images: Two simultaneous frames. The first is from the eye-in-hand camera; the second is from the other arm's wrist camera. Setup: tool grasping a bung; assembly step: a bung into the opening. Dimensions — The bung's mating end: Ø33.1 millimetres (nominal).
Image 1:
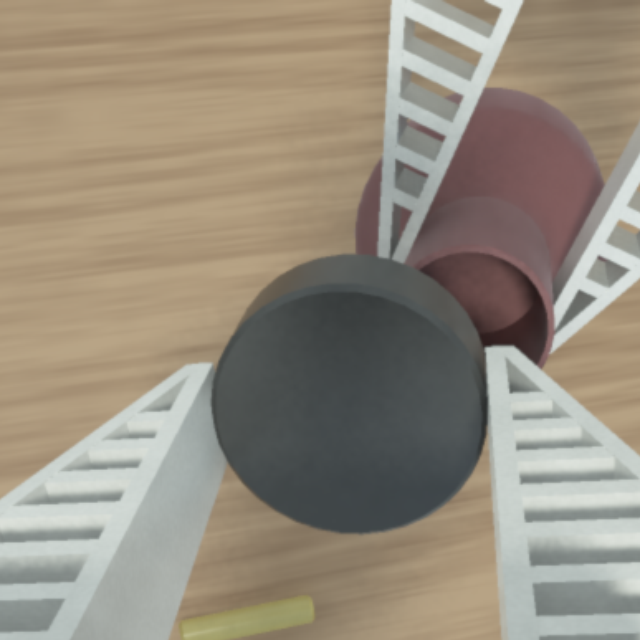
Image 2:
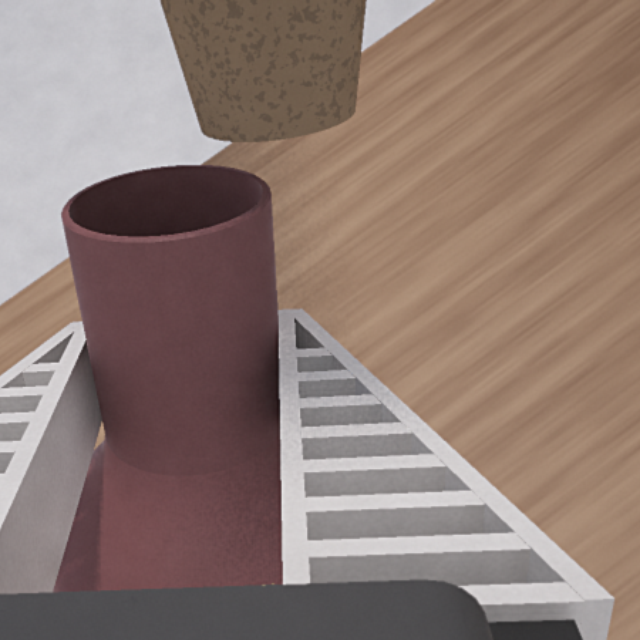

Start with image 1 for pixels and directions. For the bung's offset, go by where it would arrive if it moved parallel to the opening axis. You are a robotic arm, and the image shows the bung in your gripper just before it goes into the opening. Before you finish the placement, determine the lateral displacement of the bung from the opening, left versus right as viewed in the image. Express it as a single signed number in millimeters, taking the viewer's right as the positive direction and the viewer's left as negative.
-20.1 mm
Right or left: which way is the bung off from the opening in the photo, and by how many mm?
Left, 20.1 mm
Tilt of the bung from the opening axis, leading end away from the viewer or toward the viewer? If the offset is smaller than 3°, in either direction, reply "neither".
neither
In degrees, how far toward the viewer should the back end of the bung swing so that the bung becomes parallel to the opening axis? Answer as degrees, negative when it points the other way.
1
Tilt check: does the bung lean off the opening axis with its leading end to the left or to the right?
Left
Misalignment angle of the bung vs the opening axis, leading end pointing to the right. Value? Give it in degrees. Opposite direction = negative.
-3
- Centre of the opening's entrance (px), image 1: [469, 329]
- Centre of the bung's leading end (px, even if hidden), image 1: [372, 319]
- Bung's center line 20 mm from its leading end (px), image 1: [363, 357]
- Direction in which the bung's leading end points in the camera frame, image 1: [0.09, -0.51, 0.86]
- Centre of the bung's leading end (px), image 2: [277, 118]
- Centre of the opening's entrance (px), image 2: [165, 198]
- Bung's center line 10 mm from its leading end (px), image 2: [270, 54]
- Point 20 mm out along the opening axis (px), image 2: [150, 76]
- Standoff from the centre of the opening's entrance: 11.2 mm
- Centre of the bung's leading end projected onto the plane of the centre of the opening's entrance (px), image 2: [280, 184]
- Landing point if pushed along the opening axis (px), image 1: [379, 302]
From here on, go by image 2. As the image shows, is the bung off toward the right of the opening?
Yes
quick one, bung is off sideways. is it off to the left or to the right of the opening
to the right
